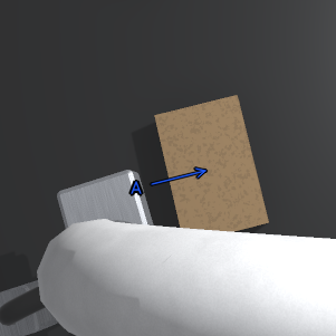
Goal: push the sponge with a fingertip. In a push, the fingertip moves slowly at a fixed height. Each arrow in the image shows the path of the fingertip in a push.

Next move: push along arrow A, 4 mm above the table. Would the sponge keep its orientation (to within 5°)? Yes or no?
Yes
